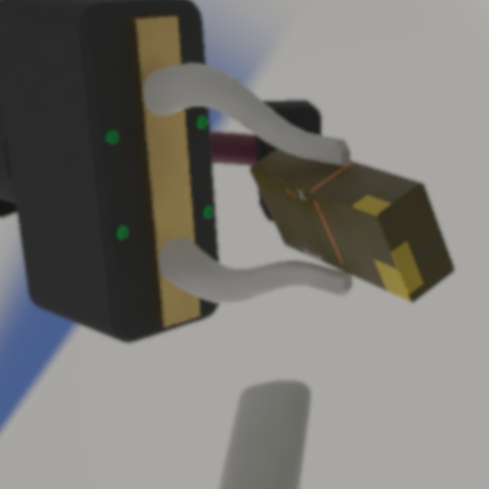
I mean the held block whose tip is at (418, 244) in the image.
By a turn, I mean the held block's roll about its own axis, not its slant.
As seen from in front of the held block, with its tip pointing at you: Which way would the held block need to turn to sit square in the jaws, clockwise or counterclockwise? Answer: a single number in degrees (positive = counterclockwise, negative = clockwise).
-24
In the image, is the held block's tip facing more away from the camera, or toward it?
toward
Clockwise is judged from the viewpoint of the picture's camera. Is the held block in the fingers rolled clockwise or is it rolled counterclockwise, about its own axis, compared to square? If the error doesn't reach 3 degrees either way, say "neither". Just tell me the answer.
counterclockwise
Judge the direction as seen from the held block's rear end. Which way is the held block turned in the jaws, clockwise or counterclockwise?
clockwise
